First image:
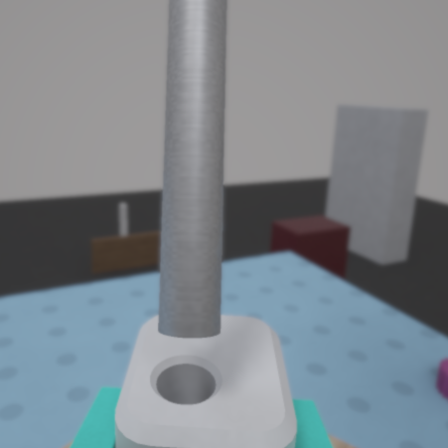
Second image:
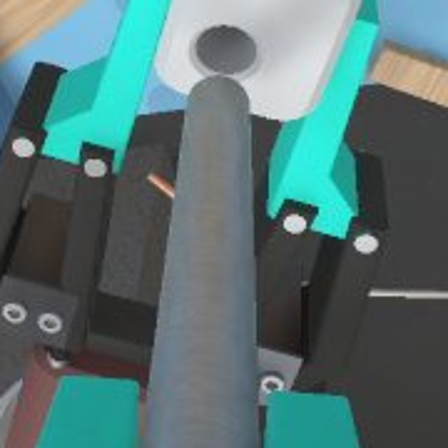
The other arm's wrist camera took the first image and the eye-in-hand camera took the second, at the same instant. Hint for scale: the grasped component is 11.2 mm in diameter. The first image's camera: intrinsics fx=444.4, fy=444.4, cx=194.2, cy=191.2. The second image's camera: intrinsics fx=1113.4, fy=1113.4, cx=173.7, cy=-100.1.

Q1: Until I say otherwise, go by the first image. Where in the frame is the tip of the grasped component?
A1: (189, 330)

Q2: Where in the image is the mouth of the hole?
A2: (186, 378)

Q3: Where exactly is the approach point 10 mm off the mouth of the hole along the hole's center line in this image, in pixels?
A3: (187, 332)

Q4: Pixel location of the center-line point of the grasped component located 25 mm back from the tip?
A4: (193, 191)

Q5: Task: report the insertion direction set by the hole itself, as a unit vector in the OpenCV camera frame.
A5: [-0.03, 0.96, 0.28]

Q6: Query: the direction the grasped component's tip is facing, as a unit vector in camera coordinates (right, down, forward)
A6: [-0.03, 1.00, -0.09]

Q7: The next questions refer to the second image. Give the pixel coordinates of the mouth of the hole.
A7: (225, 54)

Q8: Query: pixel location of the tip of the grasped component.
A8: (218, 105)

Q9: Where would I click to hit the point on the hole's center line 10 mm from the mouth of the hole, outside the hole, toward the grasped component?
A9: (219, 90)

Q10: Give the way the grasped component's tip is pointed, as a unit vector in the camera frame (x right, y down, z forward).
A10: [0.06, -0.17, 0.98]

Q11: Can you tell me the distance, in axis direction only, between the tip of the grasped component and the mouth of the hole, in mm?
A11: 11.7

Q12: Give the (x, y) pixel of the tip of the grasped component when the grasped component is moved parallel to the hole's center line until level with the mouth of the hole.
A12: (224, 63)

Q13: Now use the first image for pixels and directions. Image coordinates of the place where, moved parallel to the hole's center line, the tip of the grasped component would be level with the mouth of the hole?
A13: (187, 385)

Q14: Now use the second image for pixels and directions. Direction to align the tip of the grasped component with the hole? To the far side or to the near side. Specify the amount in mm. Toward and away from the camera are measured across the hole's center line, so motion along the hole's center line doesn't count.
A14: 2.1 mm to the near side

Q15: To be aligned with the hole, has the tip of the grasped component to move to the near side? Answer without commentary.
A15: yes

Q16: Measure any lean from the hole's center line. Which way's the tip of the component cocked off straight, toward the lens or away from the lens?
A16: Away

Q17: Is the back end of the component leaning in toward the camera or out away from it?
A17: toward

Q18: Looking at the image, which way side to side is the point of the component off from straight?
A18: Left

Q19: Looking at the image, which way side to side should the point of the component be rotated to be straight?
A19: Right
